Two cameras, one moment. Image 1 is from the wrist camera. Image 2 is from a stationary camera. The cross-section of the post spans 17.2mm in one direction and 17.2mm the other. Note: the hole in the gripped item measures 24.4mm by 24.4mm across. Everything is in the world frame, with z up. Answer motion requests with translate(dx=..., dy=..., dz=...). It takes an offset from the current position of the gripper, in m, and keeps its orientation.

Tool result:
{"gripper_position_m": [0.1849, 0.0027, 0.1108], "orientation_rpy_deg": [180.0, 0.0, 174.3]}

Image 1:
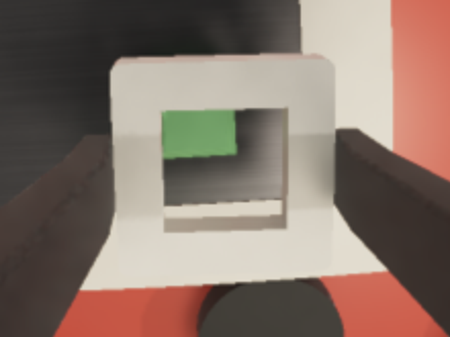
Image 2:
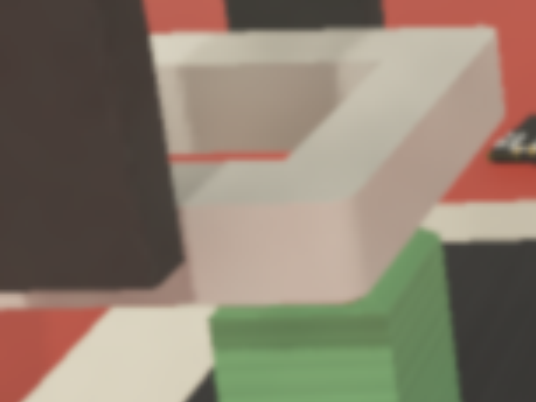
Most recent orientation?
[180.0, 0.0, 174.3]

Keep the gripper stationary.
translate(dx=0.0000, dy=0.0000, dz=0.0000)
